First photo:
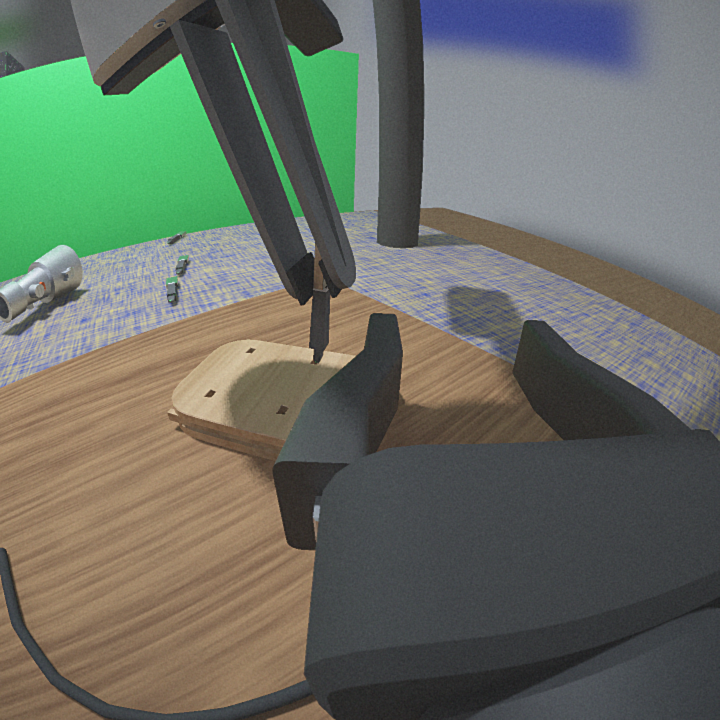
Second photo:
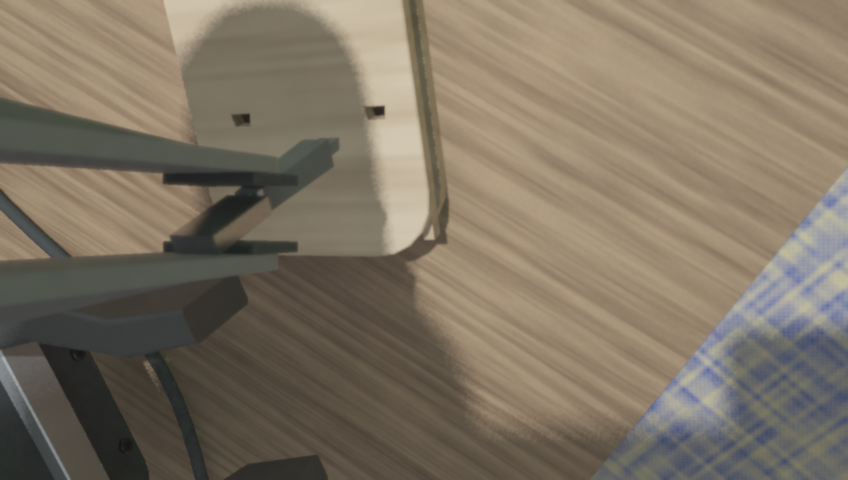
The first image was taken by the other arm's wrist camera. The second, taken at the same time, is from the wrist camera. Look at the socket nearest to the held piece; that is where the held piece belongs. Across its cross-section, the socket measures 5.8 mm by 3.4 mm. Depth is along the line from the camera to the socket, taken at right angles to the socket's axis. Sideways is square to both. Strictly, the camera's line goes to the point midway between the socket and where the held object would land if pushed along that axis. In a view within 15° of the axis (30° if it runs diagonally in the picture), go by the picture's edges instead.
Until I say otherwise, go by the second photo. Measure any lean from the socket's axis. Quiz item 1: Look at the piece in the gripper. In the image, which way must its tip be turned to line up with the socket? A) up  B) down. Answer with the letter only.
B
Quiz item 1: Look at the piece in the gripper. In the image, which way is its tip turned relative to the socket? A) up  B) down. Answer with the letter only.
A
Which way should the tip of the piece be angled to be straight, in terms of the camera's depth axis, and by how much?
Away from the camera, 4°
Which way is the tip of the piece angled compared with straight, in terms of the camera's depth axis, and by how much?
Toward the camera, 4°
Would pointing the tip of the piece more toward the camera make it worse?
Yes
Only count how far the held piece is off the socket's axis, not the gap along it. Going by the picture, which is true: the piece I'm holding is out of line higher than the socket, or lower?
lower
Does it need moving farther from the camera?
No.
